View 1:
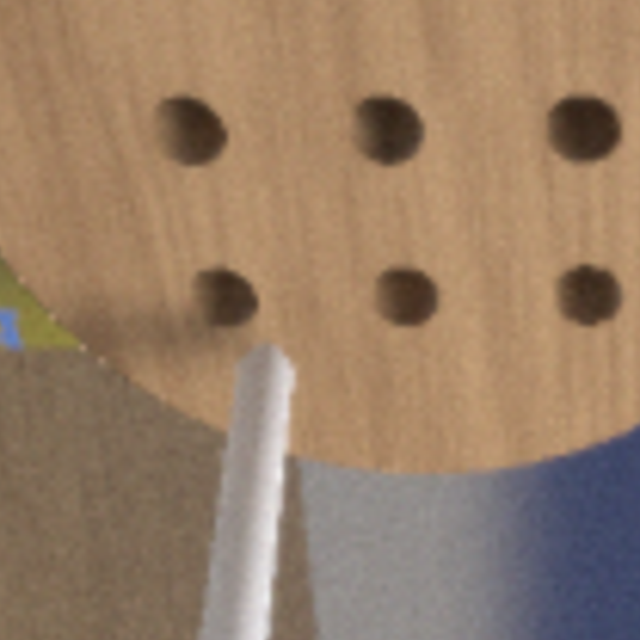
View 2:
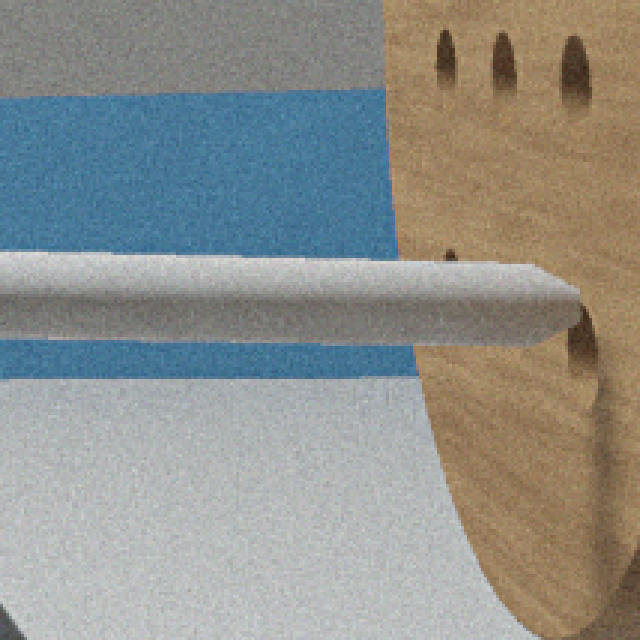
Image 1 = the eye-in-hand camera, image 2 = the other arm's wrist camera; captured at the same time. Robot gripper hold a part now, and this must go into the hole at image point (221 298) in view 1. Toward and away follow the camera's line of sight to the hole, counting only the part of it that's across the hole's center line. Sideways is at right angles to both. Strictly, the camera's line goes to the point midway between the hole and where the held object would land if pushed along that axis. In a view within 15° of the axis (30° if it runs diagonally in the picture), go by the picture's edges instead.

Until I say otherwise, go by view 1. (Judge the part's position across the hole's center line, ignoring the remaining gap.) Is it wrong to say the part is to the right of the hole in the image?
No

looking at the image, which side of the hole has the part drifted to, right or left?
right

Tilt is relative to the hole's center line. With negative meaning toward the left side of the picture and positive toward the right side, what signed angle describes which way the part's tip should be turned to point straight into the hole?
+6°

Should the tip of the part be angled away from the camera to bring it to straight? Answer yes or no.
yes

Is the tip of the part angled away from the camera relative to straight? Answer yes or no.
no

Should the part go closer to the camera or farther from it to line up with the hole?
Closer

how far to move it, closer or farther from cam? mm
closer, 3.4 mm
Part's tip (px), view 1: (267, 350)
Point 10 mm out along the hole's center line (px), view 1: (203, 352)
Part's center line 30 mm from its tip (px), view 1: (243, 550)
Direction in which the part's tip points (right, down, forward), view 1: [-0.09, -0.72, 0.69]
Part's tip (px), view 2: (575, 306)
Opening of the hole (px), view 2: (582, 355)
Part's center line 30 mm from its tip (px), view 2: (163, 298)
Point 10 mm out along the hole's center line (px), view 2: (449, 362)
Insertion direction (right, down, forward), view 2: [0.99, -0.03, 0.11]
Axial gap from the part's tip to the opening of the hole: 2.1 mm
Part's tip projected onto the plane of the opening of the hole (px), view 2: (603, 305)
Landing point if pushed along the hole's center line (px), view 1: (270, 339)

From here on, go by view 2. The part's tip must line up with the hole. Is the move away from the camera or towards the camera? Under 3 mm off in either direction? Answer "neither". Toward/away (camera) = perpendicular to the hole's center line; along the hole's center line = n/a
Away

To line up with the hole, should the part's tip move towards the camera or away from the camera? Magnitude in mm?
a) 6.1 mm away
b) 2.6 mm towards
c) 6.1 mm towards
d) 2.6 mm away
a
